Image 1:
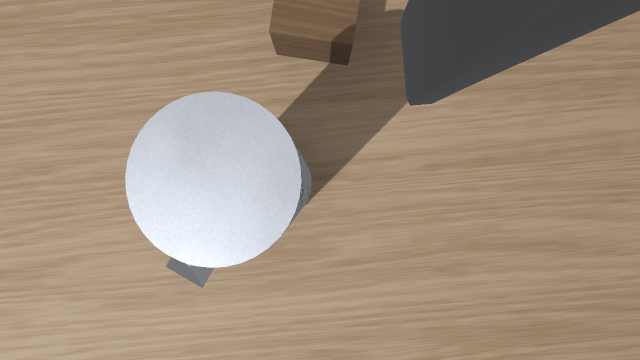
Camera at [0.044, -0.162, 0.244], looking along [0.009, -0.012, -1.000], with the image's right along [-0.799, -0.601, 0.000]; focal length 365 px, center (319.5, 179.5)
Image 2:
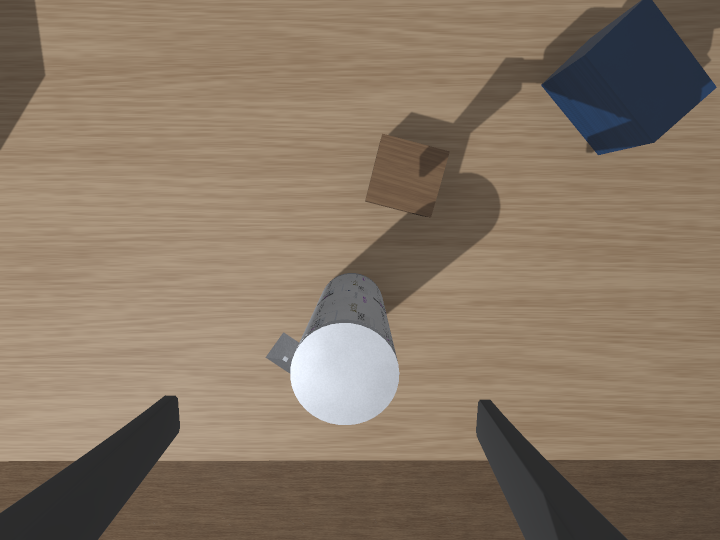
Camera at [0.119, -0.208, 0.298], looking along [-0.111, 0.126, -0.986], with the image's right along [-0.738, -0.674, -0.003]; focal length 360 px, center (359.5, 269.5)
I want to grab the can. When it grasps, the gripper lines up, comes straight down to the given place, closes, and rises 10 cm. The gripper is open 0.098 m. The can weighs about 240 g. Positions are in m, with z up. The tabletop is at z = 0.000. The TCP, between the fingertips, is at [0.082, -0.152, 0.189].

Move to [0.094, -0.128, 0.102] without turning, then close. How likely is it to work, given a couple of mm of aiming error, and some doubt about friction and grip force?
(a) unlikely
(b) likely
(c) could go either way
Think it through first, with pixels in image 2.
Open fingertips: [212, 342] and [384, 345]
Their height above the table: 0.102 m
Way in: a finger hits the can at [389, 359].
Answer: a

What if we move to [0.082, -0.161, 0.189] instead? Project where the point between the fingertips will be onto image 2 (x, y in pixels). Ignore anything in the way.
[347, 395]

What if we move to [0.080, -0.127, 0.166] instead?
[295, 426]
